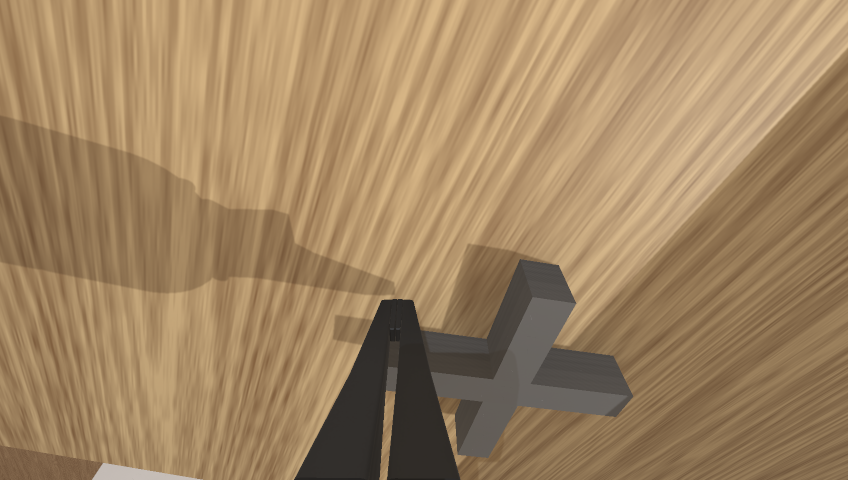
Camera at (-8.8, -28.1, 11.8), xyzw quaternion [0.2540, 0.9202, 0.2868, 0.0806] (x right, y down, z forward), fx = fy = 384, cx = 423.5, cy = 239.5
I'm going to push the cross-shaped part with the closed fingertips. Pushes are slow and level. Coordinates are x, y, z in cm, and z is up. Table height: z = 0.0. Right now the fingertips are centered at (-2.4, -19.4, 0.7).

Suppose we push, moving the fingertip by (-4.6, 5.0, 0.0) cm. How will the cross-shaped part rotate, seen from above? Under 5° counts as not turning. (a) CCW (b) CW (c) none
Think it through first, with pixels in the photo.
The push goes from (397, 304) to (552, 337).
In the photo, it goes mostly right.
The center of mass is at (501, 371). Projected to the push's height, it's at (500, 364).
The push's line passes above the center of mass.
Pushing right, above the center of mass, turns it clockwise.
Answer: b

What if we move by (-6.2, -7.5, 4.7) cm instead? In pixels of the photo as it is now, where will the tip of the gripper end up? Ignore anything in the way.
(450, 71)

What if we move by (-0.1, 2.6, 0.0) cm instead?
(432, 342)
